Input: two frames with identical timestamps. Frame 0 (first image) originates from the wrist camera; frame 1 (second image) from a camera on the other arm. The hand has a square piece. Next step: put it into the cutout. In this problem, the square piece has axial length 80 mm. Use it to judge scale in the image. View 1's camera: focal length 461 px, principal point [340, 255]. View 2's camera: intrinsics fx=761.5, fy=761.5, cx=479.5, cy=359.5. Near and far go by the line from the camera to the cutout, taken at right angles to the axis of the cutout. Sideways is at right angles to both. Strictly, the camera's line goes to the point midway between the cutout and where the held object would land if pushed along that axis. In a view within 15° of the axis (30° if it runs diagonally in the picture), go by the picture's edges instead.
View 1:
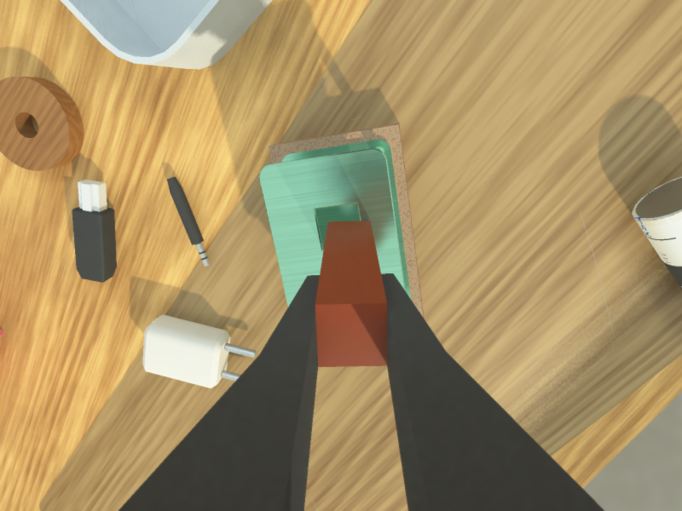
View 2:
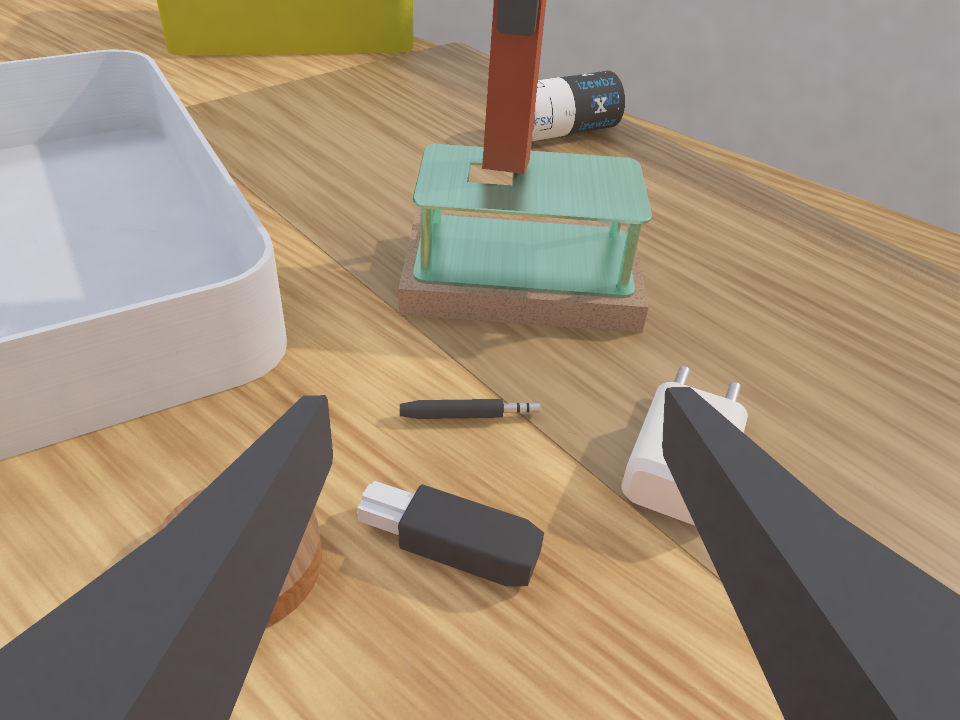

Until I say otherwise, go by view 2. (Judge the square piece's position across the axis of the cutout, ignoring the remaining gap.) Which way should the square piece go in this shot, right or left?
It should go left.
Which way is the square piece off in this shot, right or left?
It's off to the right.
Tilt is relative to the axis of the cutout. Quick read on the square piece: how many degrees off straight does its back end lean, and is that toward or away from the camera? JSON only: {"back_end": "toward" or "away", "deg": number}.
{"back_end": "away", "deg": 7.6}
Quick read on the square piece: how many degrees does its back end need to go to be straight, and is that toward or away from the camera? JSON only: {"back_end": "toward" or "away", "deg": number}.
{"back_end": "toward", "deg": 7.6}
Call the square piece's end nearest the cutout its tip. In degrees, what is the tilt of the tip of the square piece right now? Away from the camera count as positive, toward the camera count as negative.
-7.6°
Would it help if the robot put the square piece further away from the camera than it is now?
No
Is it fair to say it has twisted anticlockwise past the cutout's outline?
No
